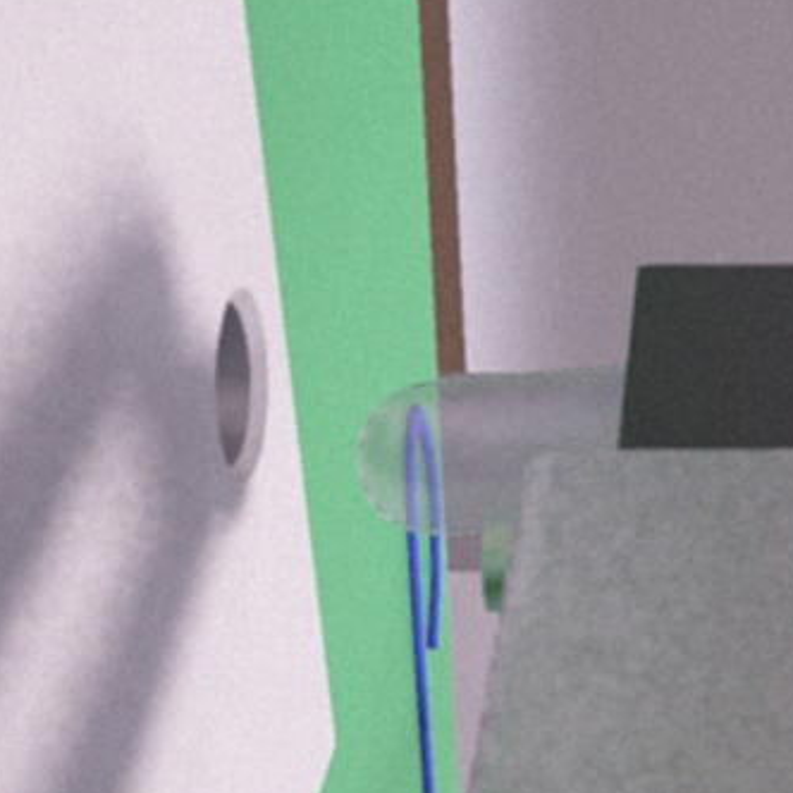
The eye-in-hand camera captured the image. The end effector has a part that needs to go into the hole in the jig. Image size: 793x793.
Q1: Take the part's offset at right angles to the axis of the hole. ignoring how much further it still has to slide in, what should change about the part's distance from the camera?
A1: make it closer
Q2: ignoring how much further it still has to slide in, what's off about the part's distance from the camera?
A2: it's too far
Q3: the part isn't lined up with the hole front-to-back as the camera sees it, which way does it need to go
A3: forward, toward the camera
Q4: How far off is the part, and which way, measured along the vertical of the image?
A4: 5.9 mm toward the bottom
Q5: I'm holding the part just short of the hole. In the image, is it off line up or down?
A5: down
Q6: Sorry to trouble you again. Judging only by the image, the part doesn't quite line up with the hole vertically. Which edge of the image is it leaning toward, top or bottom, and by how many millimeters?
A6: Bottom, 5.9 mm
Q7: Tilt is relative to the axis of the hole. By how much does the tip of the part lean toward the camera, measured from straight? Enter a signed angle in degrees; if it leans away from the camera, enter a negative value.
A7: -3°
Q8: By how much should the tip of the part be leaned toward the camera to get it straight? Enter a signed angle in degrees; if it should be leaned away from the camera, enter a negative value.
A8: 3°
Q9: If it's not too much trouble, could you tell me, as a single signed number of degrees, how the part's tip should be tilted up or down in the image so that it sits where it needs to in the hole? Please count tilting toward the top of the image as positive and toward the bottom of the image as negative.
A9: +5°
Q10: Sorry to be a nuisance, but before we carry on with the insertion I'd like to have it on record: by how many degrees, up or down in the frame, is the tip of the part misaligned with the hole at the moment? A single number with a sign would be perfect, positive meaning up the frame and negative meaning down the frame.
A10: -5°
